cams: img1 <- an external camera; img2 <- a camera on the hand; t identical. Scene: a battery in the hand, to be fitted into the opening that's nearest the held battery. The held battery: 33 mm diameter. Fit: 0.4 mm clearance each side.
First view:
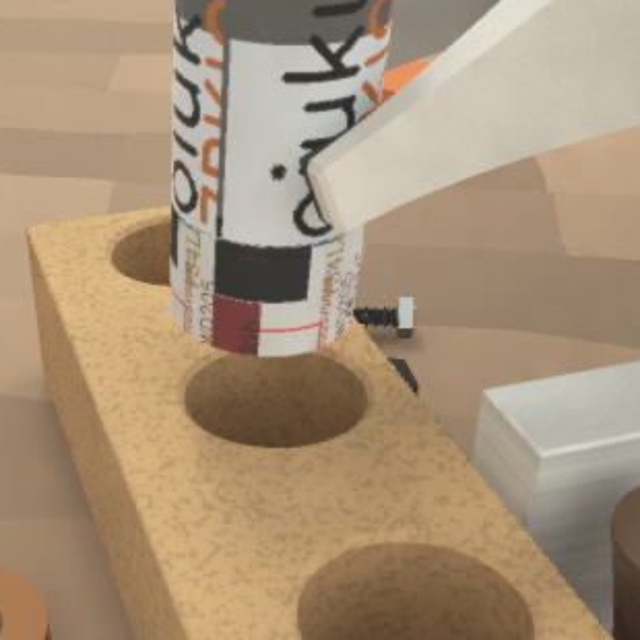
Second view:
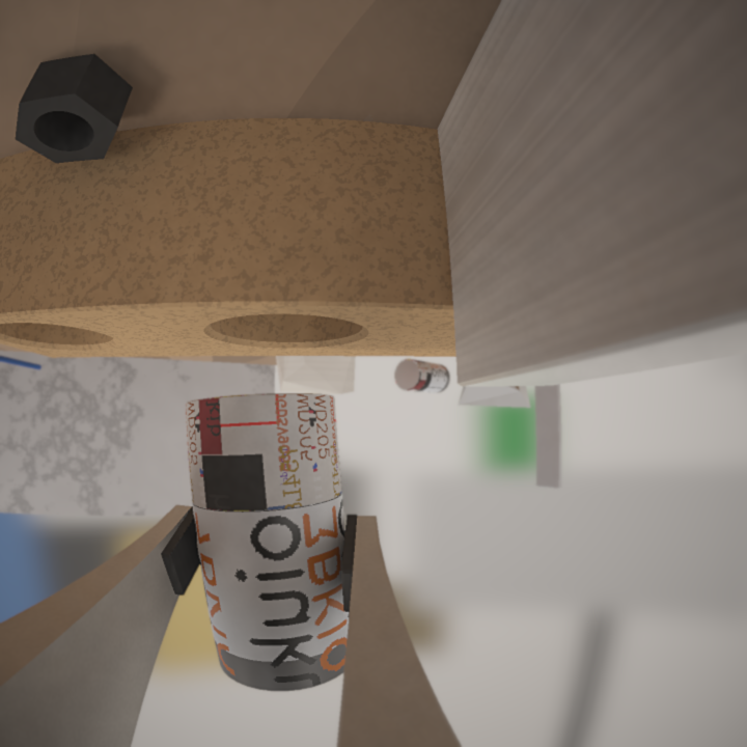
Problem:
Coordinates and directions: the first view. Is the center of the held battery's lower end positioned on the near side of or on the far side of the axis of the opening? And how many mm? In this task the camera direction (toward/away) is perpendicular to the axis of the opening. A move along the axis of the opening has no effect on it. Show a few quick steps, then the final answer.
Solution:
The first view: tip at (261, 306), opening at (275, 389)
The second view: tip at (260, 400), opening at (286, 334)
Let g be the gap along the axis, d the offset away from the first view's camera, and s the offset to the right in the first view
s ≈ -2.8 mm
In the first view it looks 14.9 mm out along the axis: 0.84 g + 0.55 d = 14.9
In the second view it looks -5.7 mm across the axis (right is positive): -0.96 d + 0.28 s = -5.7
Solving: g = 14.4 mm, d = 5.1 mm
=> 5.1 mm to the far side
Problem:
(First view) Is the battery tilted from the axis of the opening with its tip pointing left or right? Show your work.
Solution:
Tip at (261, 306)
50 mm back along its center line: (281, 25)
If it were straight, that would be at (264, 21)
The difference has a component of 16.9 px right
At about 6.53 px/mm, that's 16.9 / 6.53 = 2.6 mm
Its back end leans asin(2.6 / 50) = 3° that way, so its tip points left
=> Left
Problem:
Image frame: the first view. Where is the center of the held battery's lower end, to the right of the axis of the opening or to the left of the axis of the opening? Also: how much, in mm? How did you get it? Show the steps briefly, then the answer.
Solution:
Tip at (261, 306), opening at (275, 389)
Gap along the axis ≈ 14.5 mm
Pushed straight in, it lands at (260, 374)
Its miss has a component of 15.1 px left
Scale that way ≈ 5.38 px/mm
Offset = 15.1 / 5.38 = 2.8 mm
=> 2.8 mm left
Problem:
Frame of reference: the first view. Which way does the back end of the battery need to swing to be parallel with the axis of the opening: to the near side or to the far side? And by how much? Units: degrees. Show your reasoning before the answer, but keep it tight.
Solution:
If it were straight, the battery would be seen about 61° from end-on
It's seen about 58° from end-on
Its back end leans 61 - 58 = 3° to the near side, so its tip points to the far side
=> 3° to the far side
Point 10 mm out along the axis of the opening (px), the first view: (276, 343)
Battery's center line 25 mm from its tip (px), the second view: (268, 513)
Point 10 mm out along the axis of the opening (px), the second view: (285, 379)
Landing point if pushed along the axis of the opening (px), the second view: (261, 335)
